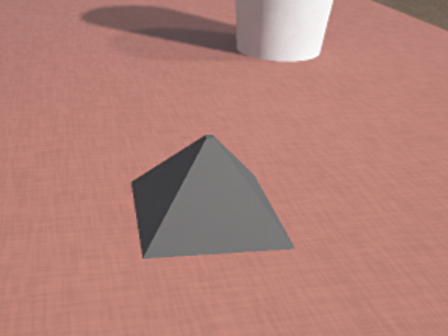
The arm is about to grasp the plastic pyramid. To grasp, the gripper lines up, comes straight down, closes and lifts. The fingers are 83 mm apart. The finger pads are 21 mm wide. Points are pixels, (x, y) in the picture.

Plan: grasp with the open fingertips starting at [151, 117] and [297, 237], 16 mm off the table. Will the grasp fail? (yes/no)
yes
